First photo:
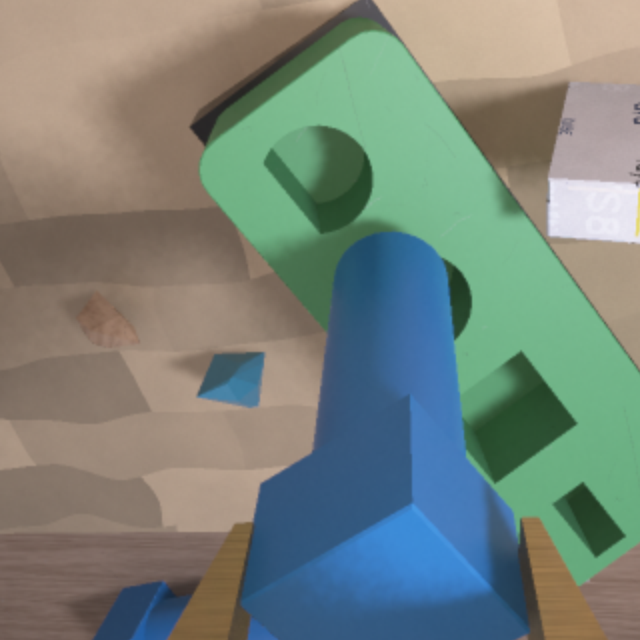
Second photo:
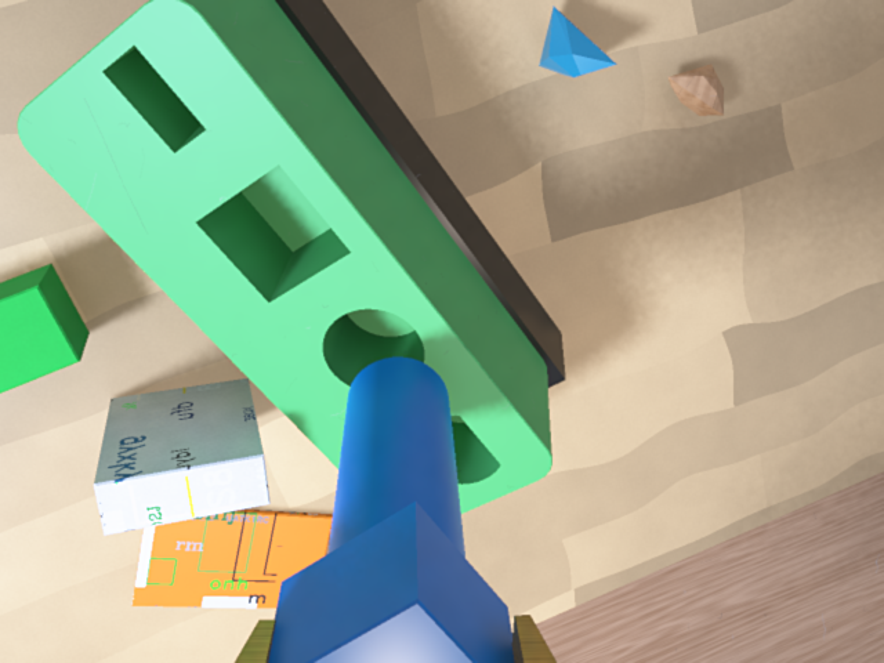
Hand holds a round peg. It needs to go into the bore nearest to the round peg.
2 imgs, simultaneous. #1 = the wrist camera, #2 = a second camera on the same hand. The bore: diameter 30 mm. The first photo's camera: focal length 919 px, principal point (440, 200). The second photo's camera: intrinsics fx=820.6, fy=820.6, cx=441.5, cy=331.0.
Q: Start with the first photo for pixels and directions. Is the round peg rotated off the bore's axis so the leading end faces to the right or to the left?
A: right
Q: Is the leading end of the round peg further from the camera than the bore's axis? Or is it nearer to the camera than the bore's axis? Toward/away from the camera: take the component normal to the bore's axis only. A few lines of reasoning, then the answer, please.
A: The first photo: leading end at (390, 282), bore at (417, 305)
The second photo: leading end at (398, 402), bore at (373, 352)
Let g be the gap along the axis, d the offset away from the first photo's camera, and s the offset to the right in the first photo
s ≈ -4.7 mm
In the first photo it looks -8.1 mm out along the axis: 0.39 g + 0.92 d + 0.02 s = -8.1
In the second photo it looks 12.3 mm out along the axis: 0.59 g - 0.7 d + 0.4 s = 12.3
Solving: g = 9.1 mm, d = -12.6 mm
Final answer: nearer
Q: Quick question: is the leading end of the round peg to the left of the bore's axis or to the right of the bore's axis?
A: left
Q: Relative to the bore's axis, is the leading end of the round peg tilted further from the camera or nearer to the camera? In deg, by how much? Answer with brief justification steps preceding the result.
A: If it were straight, the round peg would be seen about 21° from end-on
It's seen about 29° from end-on
Its tail end leans 29 - 21 = 8° further from the camera, so its leading end points nearer to the camera
Final answer: nearer, 8 degrees
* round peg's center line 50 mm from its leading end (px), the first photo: (389, 400)
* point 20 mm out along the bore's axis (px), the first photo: (428, 335)
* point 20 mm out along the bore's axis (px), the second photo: (363, 395)
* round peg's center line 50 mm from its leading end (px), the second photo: (397, 508)
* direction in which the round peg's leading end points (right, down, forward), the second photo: [-0.04, -0.41, 0.91]
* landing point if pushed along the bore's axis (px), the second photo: (401, 383)
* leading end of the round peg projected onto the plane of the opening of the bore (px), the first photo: (387, 270)
